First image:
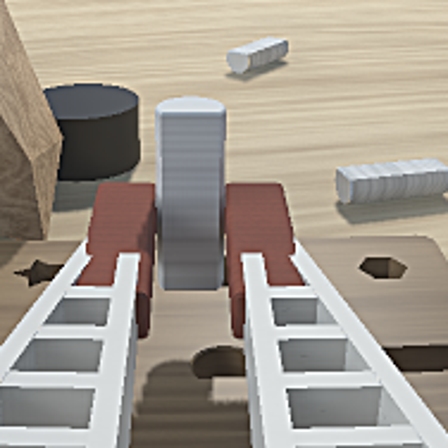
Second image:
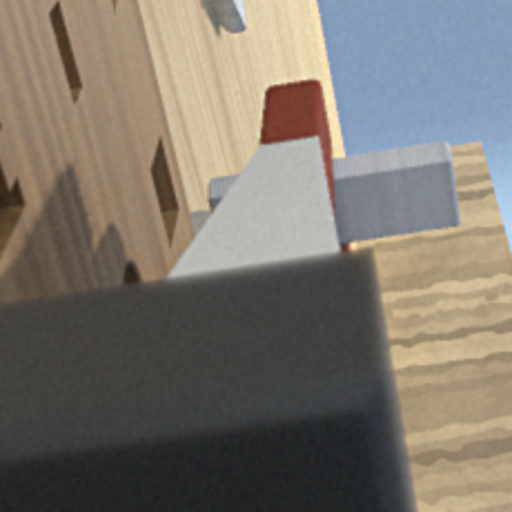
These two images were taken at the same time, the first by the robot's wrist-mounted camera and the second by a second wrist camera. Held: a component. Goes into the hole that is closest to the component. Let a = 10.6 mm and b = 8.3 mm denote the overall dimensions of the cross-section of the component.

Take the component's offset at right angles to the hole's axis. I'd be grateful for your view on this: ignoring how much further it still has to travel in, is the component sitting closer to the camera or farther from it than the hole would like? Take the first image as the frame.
farther

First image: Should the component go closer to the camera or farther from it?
Closer

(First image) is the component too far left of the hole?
yes
